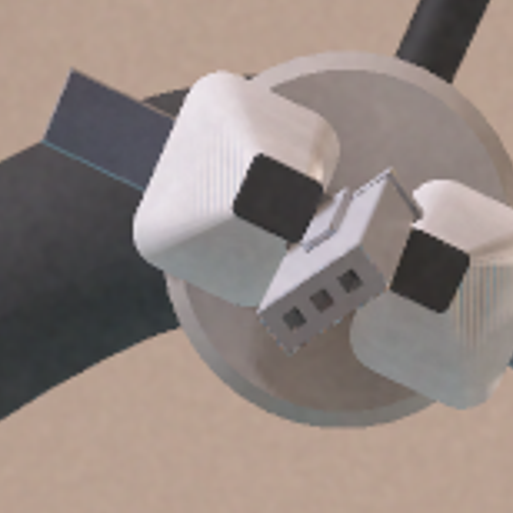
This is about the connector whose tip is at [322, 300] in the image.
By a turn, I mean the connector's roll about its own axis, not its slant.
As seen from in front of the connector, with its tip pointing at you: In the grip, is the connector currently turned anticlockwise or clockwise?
Clockwise
